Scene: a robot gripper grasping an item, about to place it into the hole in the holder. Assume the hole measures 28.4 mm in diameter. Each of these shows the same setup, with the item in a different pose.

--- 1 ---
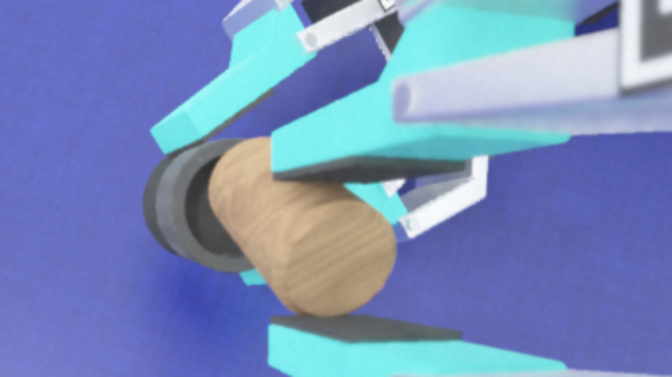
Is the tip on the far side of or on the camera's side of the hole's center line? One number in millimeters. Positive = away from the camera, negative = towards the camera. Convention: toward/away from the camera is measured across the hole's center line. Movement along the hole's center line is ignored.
+3.5
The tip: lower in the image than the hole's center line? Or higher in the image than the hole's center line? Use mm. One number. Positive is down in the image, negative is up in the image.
-5.9
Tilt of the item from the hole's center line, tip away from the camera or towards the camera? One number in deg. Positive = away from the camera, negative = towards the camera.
-0.8

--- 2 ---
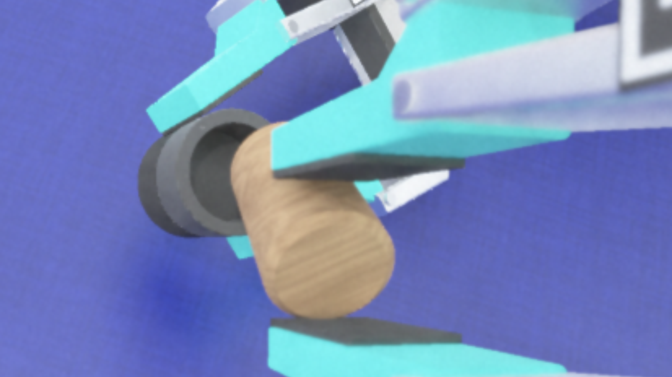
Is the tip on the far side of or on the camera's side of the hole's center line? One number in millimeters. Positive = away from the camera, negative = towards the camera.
+3.7
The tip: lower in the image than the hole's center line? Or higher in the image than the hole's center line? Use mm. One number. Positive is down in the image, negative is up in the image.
+1.3
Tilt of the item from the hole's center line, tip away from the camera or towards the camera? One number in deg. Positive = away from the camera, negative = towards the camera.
+22.0

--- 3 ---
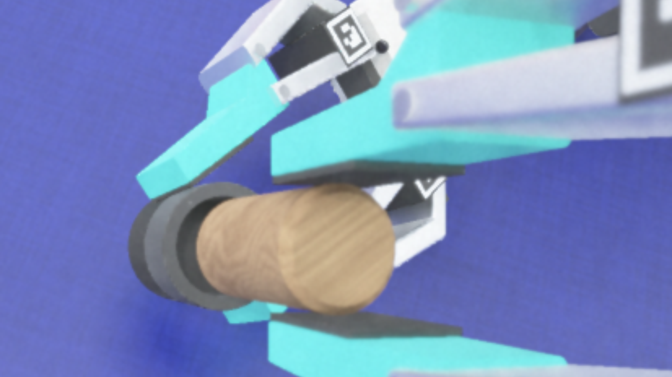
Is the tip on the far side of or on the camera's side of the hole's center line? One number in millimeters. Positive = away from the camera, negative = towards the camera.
+0.3
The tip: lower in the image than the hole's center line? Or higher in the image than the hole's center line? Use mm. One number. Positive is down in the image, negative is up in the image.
+0.4
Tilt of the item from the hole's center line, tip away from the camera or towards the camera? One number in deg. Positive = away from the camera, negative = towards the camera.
+0.2

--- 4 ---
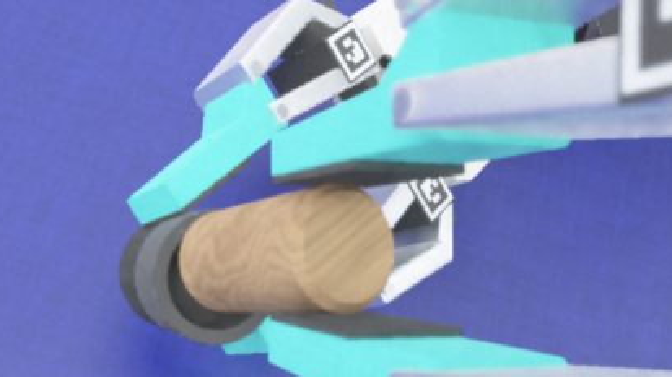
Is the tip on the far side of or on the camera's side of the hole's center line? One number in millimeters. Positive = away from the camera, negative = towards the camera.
-0.5
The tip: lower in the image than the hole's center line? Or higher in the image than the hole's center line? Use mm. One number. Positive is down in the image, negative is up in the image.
-4.1
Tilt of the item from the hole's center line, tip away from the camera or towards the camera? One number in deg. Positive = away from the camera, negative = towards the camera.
-8.3

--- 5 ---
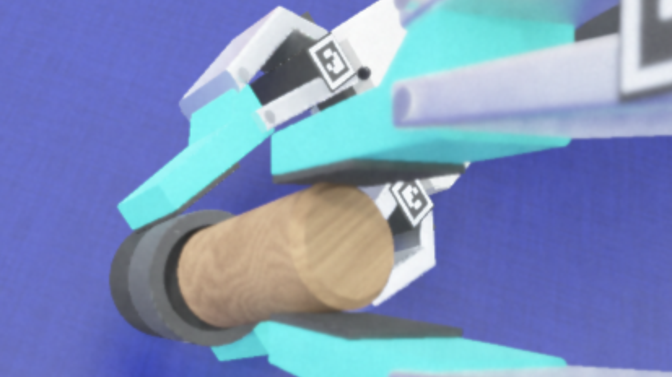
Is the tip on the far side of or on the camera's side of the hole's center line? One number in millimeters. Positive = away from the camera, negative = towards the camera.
+0.6
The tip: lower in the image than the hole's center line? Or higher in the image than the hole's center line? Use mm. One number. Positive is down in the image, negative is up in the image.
0.0
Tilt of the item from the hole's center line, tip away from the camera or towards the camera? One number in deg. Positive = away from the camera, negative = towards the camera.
-6.7

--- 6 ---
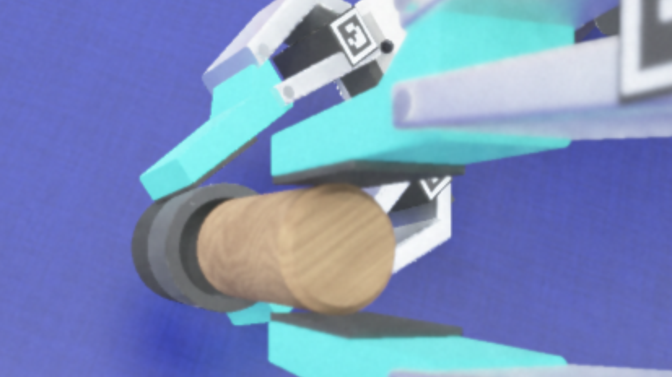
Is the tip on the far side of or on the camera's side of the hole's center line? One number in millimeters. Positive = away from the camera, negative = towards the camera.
0.0
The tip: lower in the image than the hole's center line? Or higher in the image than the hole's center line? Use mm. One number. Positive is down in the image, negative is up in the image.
0.0
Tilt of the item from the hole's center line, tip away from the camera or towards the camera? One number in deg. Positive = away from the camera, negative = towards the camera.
0.0

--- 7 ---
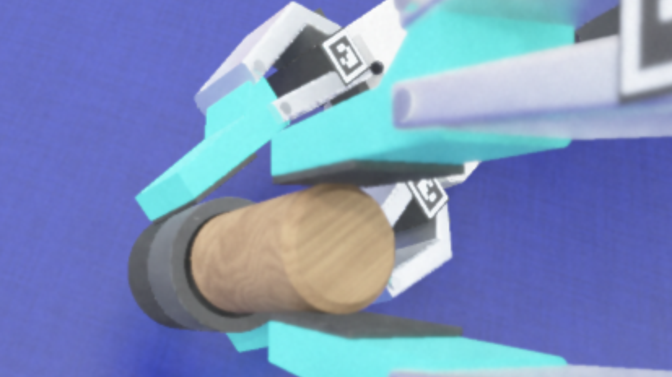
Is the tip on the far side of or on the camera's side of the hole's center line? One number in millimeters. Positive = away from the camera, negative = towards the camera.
+0.2
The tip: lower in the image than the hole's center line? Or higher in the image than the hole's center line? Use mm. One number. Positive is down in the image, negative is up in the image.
-0.5
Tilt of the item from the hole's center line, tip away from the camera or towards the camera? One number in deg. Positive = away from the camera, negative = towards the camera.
0.0

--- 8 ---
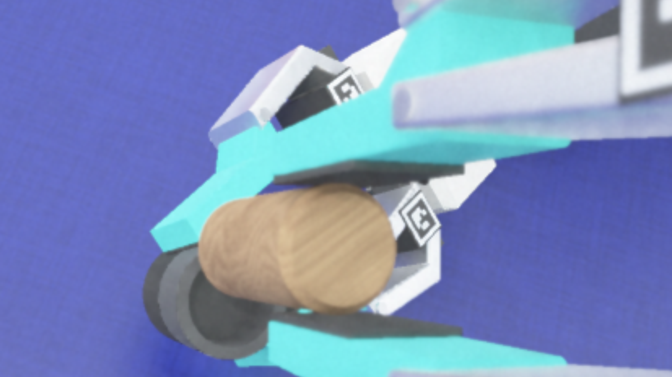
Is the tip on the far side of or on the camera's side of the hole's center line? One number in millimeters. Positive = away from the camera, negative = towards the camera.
-9.7
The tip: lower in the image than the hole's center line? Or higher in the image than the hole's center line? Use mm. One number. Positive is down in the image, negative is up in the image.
-15.2
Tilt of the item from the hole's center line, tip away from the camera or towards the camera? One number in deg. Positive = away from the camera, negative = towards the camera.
+0.4
